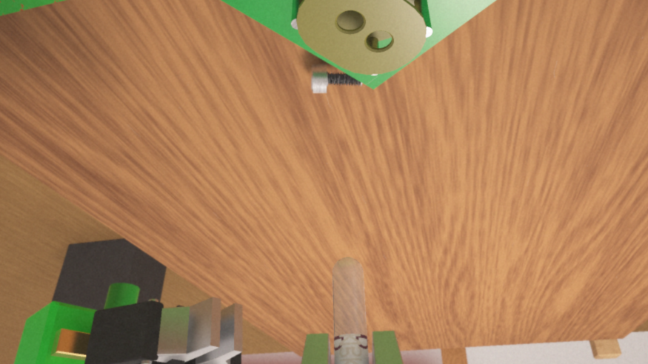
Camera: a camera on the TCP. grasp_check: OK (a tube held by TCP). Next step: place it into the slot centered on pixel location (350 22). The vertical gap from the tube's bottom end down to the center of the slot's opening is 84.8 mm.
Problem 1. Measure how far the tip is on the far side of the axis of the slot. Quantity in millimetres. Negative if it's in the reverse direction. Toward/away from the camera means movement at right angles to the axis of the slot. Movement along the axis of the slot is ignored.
4
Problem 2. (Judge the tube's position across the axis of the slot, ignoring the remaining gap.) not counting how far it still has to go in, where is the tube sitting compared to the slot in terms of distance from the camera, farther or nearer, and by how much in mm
farther, 4 mm
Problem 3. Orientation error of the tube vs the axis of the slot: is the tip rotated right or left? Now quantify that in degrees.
Left, 1°
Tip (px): [347, 258]
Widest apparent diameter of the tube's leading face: 14 px
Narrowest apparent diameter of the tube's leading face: 5 px
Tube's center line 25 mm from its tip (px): [351, 359]
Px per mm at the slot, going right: 2.9
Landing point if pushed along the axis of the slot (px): [342, 32]
